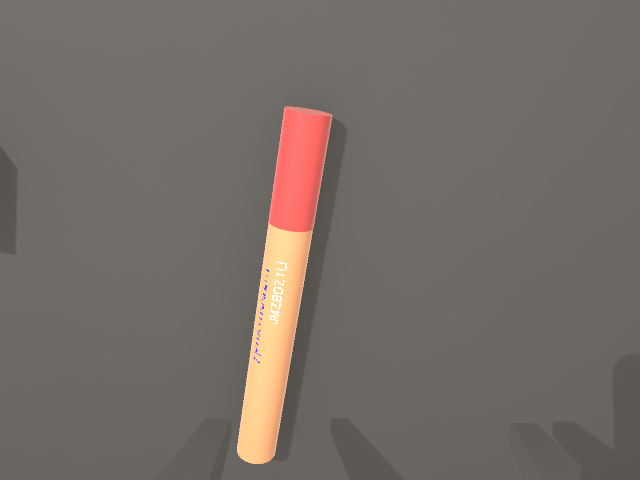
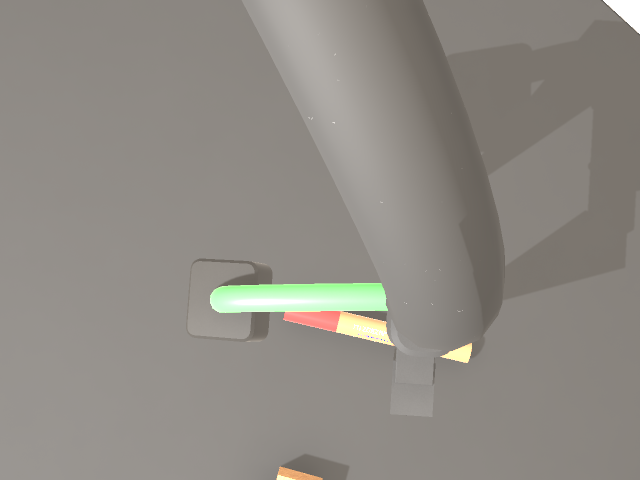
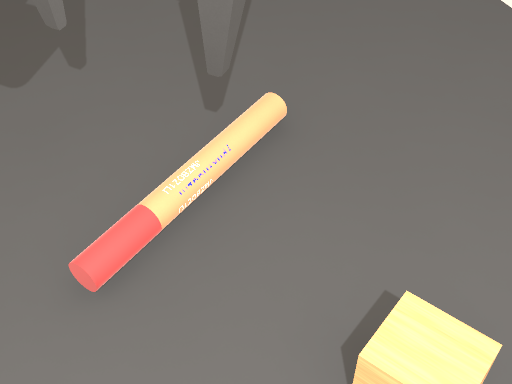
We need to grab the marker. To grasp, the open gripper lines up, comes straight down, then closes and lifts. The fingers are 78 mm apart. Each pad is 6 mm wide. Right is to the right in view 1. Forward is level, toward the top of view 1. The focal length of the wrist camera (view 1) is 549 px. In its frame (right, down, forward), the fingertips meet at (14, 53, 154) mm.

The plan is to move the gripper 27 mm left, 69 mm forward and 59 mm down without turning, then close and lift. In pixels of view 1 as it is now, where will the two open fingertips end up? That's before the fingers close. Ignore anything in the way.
(174, 147) and (401, 147)

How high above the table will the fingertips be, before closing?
7 mm

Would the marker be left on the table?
No
